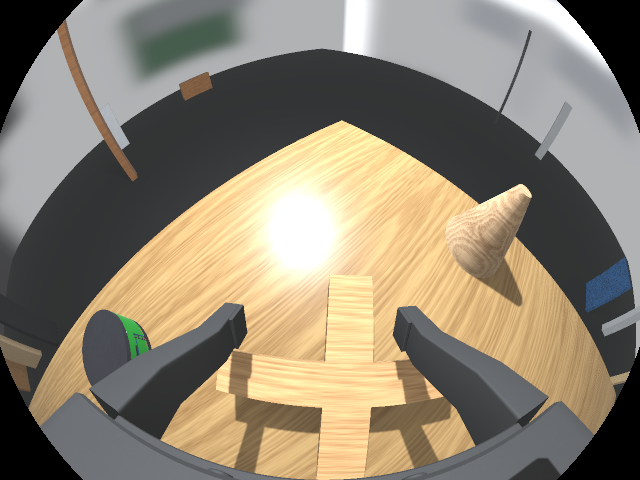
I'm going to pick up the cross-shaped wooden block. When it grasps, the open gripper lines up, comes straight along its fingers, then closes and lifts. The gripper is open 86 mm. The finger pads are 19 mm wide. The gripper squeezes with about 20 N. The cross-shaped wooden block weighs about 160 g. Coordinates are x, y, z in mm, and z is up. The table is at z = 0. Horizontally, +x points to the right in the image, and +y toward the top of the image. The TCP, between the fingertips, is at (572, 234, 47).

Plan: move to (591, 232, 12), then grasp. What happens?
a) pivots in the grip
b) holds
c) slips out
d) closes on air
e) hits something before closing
e
